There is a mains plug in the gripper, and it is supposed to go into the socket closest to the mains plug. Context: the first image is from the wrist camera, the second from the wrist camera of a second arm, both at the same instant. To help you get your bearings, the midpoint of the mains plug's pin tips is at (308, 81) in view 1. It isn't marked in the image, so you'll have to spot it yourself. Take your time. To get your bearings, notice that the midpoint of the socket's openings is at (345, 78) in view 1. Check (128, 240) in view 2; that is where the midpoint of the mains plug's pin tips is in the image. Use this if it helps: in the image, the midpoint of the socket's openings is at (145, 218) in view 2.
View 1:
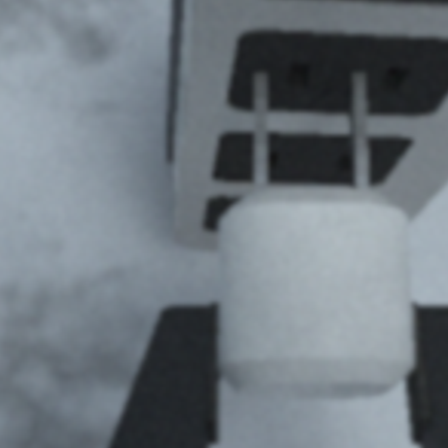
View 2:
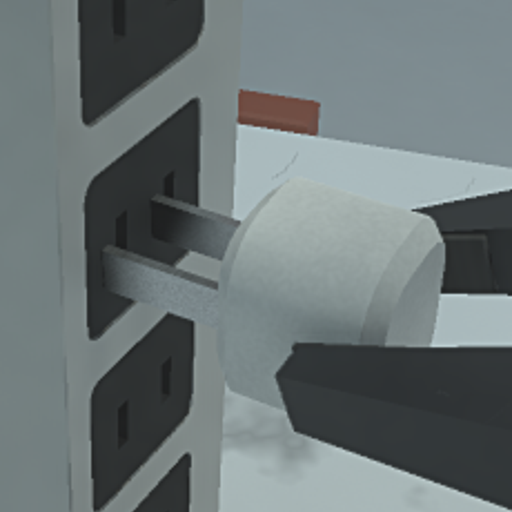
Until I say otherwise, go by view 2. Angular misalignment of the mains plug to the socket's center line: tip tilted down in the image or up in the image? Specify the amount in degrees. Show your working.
Tip at (128, 240)
30 mm back along its center line: (331, 308)
If it were straight, that would be at (331, 304)
The difference has a component of 4.4 px down in the image
At about 8.02 px/mm, that's 4.4 / 8.02 = 0.5 mm
Its tail end leans asin(0.5 / 30) = 1° that way, so its tip points up in the image
Answer: Up, 1°
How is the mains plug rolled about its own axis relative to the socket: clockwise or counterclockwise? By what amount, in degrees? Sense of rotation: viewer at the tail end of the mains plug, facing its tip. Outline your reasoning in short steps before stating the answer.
Across its tip, its midline runs from (127, 221) to (129, 259)
Matched to the socket, that would run from (128, 219) to (128, 260)
So it's rolled about 6° counterclockwise
Answer: Counterclockwise, 6°
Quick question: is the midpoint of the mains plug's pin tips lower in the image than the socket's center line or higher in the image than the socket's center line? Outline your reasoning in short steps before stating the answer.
Tip at (128, 240), socket at (145, 218)
Gap along the axis ≈ 0.2 mm
Pushed straight in, it lands at (127, 239)
Its miss has a component of 25.9 px down in the image
Scale that way ≈ 7.54 px/mm
Offset = 25.9 / 7.54 = 3.4 mm
Answer: Lower
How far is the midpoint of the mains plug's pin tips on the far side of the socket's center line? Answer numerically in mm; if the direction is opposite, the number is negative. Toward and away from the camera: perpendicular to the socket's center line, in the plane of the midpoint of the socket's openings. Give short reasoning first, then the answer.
View 2: tip at (128, 240), socket at (145, 218)
View 1: tip at (308, 81), socket at (345, 78)
Let g be the gap along the axis, d the offset away from view 2's camera, and s the offset downward in view 2
s ≈ 3.4 mm
In view 2 it looks -1.4 mm out along the axis: 0.9 g + 0.44 d = -1.4
In view 1 it looks -4.9 mm across the axis (right is positive): 0.68 d - 0.73 s = -4.9
Solving: g = 0.2 mm, d = -3.6 mm
Answer: -3.6
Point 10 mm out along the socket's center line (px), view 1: (348, 149)
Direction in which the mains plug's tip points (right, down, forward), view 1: [0.00, -0.97, 0.24]
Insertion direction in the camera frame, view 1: [0.00, -0.97, 0.26]
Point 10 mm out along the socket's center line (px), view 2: (210, 238)
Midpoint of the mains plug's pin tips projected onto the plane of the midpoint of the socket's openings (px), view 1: (308, 79)
